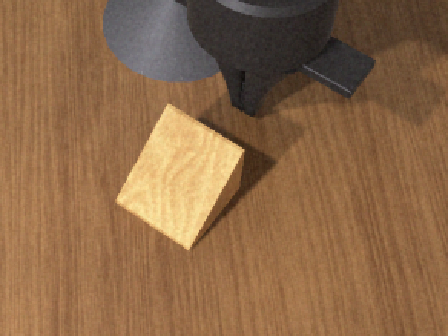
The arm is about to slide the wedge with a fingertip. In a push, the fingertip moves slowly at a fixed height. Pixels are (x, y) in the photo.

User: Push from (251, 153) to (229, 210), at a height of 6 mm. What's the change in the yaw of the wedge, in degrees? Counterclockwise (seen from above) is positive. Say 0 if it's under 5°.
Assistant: -45
